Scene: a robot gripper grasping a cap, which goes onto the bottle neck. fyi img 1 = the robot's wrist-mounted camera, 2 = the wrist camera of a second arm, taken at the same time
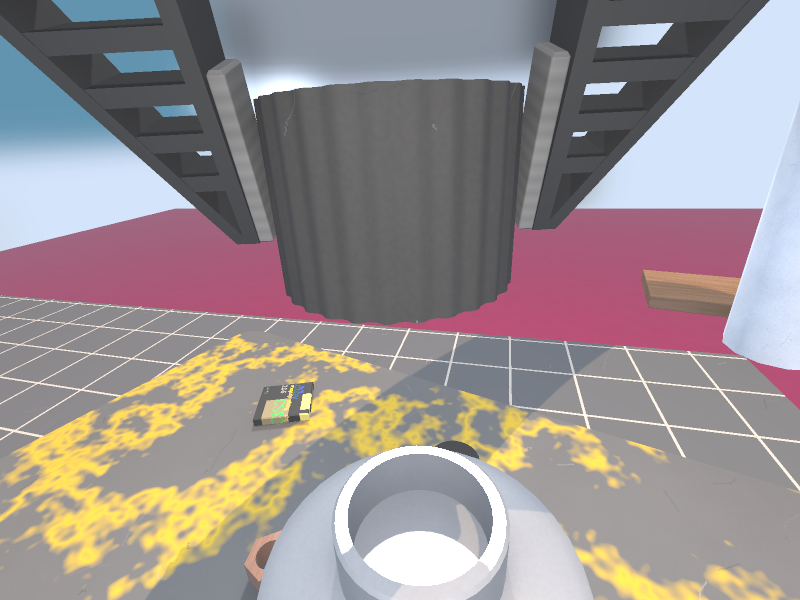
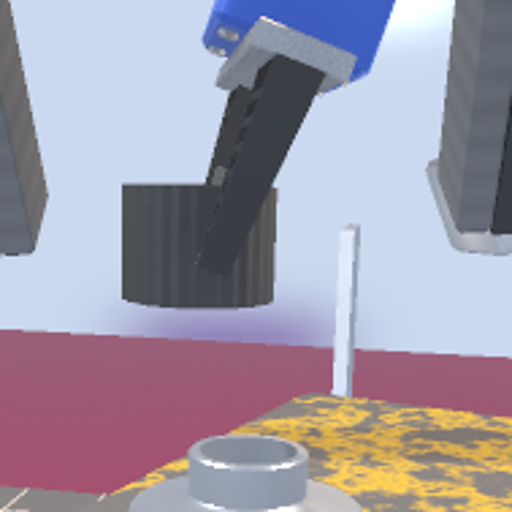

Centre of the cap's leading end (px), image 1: (397, 274)
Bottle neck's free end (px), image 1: (419, 508)
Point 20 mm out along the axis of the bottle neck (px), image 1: (416, 428)
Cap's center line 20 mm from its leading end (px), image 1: (392, 163)
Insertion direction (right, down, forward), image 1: [0.05, 0.92, 0.39]
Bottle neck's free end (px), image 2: (248, 449)
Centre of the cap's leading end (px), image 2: (198, 298)
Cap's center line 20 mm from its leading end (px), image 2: (199, 224)
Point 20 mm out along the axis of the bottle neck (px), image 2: (250, 381)
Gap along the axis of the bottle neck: 43.4 mm
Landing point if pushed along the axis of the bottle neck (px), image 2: (195, 452)
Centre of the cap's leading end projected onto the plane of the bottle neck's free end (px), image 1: (405, 450)
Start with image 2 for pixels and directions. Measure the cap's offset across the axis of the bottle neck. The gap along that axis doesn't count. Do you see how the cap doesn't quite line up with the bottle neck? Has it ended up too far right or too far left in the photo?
It's ended up too far left.
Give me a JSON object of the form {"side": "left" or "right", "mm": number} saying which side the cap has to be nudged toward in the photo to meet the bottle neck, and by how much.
{"side": "right", "mm": 15.1}
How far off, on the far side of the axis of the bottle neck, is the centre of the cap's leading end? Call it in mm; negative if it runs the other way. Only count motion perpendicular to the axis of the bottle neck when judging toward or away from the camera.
-3.5
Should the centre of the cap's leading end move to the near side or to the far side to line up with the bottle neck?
Far side
